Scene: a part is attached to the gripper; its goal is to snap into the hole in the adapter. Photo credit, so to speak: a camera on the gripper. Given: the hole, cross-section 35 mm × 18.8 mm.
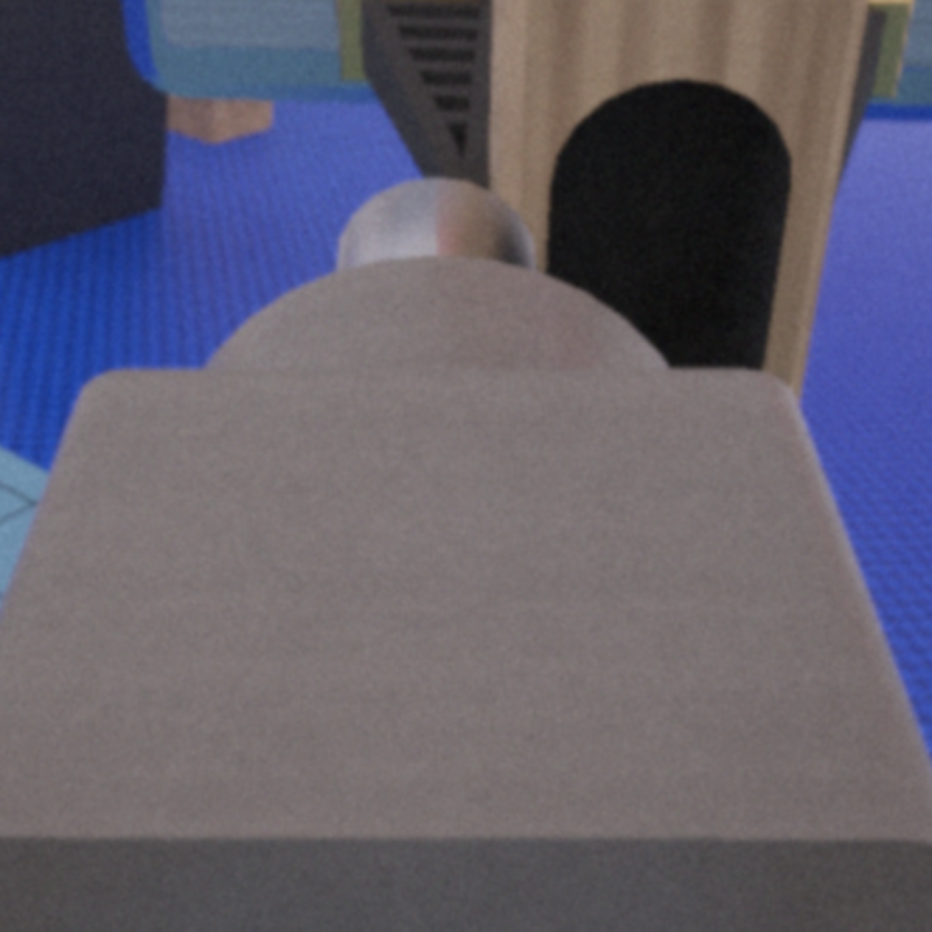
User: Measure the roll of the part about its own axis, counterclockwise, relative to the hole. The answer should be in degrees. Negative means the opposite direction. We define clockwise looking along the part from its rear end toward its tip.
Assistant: 0.0
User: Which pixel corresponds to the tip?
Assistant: [436, 345]
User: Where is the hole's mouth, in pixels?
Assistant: [661, 277]
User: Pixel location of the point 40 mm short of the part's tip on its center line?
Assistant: [436, 803]
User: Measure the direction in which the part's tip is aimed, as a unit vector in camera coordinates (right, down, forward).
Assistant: [0.00, -0.50, 0.86]
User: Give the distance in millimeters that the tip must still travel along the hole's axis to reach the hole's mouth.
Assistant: 7.5 mm
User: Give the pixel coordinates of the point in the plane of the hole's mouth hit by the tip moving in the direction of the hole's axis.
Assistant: [436, 291]
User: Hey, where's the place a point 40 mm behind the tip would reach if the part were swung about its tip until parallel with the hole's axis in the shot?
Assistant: [436, 803]
